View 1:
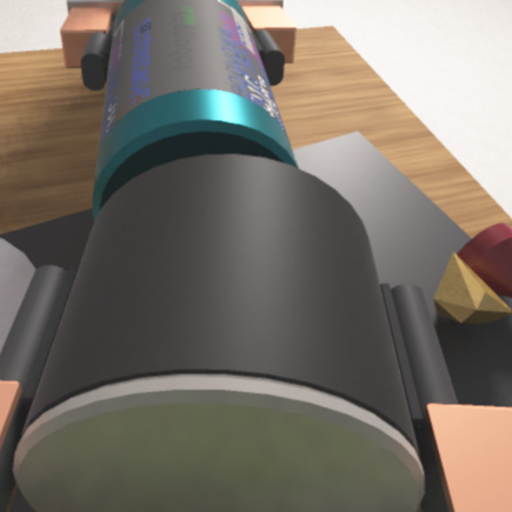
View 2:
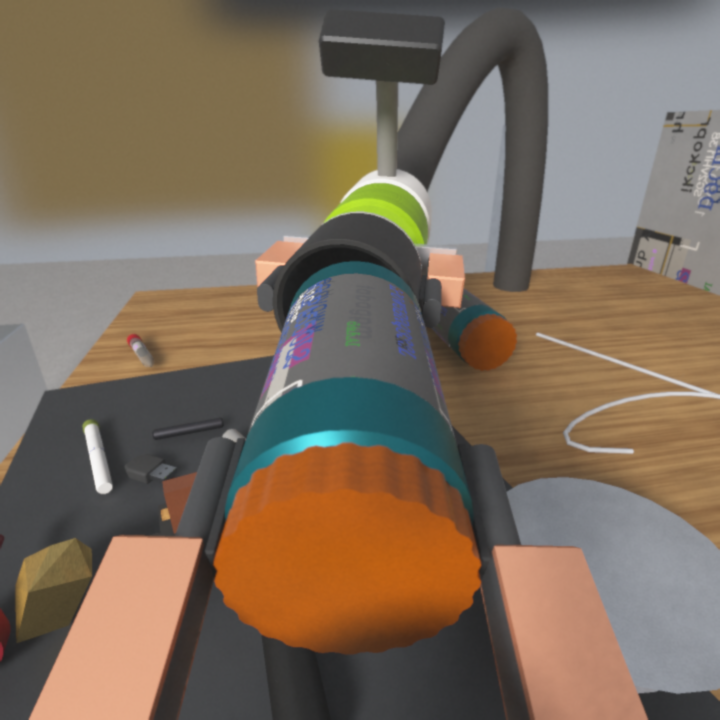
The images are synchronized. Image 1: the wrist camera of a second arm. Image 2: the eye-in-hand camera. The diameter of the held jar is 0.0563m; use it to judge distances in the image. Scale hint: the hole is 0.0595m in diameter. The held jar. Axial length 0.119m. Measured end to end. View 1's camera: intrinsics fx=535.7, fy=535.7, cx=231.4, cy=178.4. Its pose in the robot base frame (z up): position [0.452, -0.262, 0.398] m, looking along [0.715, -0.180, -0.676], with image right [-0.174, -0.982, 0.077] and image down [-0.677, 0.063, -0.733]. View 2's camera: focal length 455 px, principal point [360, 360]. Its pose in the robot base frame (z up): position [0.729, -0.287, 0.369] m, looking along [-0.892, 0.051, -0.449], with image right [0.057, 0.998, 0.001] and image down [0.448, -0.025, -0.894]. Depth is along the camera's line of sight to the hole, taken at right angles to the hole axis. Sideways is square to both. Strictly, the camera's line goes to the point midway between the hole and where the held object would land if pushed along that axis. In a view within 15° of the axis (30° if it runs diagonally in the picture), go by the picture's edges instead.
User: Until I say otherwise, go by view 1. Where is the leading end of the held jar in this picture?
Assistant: [201, 213]
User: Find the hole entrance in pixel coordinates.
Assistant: [229, 265]
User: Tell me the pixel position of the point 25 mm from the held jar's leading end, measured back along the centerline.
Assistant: [194, 156]
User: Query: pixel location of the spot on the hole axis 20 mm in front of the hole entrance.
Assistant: [232, 210]
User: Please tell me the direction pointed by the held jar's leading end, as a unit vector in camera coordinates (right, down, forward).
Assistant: [0.12, 0.63, -0.77]
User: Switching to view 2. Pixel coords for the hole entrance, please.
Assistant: [343, 312]
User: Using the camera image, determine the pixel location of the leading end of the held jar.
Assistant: [355, 323]
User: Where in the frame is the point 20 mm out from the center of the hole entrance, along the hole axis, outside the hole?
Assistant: [334, 331]
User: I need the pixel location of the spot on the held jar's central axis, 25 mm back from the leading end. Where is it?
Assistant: [354, 352]
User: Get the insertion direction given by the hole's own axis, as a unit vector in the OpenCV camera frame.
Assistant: [0.16, -0.50, 0.85]
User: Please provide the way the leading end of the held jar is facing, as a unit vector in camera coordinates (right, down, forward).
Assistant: [0.00, -0.51, 0.86]
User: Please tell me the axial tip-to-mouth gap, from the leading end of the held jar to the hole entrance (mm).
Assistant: 15 mm
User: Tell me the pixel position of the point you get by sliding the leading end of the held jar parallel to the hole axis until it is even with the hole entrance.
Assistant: [361, 309]
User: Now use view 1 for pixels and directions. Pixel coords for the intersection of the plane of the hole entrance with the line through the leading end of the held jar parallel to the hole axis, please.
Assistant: [195, 256]
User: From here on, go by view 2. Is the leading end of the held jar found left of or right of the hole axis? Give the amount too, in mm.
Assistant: Right, 7 mm
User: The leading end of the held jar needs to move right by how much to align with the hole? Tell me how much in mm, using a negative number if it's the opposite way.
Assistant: -7
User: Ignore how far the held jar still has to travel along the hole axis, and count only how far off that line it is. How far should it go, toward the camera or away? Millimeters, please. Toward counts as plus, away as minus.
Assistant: -5 mm
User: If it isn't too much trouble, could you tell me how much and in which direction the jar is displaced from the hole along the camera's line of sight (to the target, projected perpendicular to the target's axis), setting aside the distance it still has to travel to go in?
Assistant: 5 mm toward the camera
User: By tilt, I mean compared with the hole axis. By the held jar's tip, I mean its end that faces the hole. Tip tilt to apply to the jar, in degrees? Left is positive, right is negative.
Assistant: -8°
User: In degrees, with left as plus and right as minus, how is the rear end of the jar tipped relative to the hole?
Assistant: -8°
